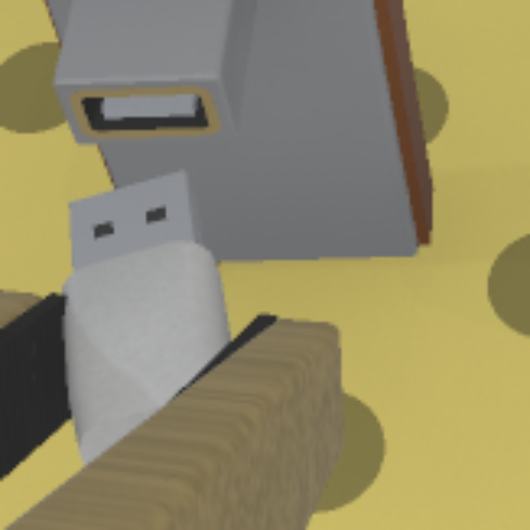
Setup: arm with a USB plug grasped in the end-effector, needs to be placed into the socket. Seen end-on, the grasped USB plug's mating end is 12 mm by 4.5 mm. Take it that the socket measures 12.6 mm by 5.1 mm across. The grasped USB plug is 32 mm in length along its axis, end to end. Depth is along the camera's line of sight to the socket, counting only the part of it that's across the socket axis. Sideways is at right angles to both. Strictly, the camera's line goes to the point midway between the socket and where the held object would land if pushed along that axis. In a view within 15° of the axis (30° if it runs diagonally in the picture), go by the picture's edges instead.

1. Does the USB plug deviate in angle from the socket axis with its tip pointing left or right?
Left
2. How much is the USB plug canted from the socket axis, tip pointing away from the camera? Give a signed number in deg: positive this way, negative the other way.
17
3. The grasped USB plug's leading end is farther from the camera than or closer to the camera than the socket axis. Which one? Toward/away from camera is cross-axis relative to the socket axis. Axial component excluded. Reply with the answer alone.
Farther
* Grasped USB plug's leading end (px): [132, 202]
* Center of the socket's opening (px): [145, 112]
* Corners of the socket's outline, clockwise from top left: [79, 98], [200, 93], [210, 127], [92, 131]
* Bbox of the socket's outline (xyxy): [79, 93, 210, 131]
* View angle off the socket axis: 51 degrees
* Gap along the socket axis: 10.0 mm
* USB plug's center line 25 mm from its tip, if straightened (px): [99, 433]
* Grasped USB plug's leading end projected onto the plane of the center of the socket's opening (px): [147, 120]
